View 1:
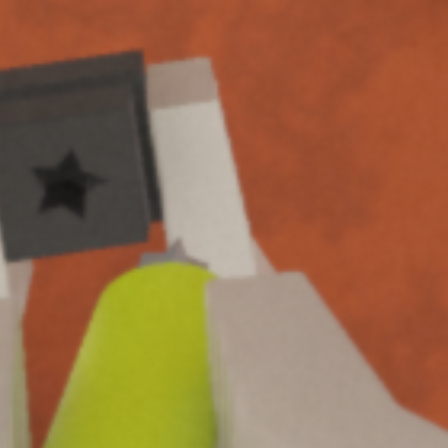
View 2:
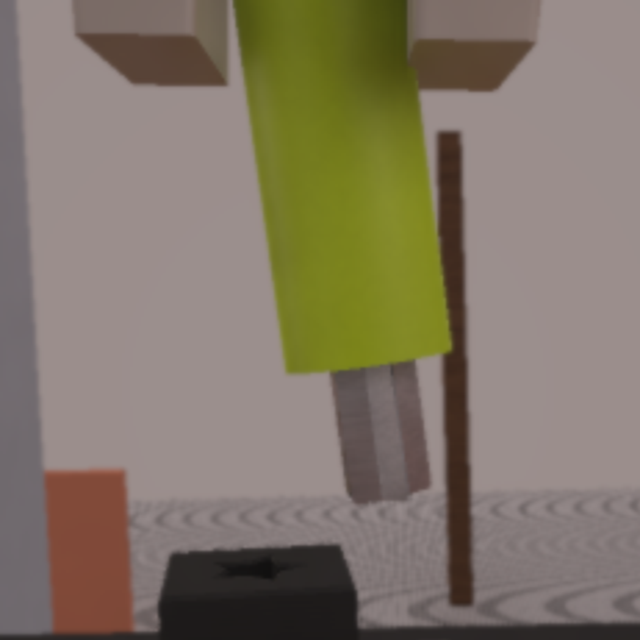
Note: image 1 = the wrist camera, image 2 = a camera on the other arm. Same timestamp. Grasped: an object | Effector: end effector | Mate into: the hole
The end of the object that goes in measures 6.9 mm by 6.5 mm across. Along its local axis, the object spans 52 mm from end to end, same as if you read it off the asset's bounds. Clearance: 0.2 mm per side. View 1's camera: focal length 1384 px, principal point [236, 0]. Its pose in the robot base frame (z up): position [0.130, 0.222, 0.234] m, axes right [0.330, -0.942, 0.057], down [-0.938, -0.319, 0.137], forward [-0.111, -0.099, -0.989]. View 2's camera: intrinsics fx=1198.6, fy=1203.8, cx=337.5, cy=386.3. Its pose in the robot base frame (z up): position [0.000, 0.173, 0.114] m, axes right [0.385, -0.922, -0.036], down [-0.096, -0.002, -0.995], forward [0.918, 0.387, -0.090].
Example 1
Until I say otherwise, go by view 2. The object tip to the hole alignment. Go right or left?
Left
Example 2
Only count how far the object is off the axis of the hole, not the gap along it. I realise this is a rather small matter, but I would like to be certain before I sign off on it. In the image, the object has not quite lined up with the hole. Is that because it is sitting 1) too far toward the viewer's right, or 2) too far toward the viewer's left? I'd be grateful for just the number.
1
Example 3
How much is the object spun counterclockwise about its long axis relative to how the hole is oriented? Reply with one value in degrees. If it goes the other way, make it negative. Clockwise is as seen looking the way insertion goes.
1
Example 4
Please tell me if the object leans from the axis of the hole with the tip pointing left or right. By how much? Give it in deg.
6° right
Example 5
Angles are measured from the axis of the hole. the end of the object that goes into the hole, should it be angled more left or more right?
left
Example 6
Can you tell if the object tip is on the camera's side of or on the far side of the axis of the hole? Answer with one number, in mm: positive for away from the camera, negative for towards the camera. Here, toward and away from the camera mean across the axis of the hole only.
-7.6
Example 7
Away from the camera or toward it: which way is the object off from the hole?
toward
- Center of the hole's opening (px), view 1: [65, 186]
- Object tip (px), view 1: [174, 268]
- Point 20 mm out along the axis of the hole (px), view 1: [51, 248]
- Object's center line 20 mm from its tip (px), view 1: [154, 348]
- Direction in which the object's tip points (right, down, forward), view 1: [0.04, -0.16, 0.99]
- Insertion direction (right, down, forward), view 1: [-0.06, -0.15, 0.99]
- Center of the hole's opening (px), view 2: [256, 567]
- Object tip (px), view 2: [386, 495]
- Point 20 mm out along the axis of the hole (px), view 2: [246, 330]
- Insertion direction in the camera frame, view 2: [0.04, 0.99, 0.10]
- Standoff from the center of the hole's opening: 7.2 mm
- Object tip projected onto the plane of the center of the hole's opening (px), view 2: [389, 586]
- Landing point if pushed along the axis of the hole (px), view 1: [173, 245]
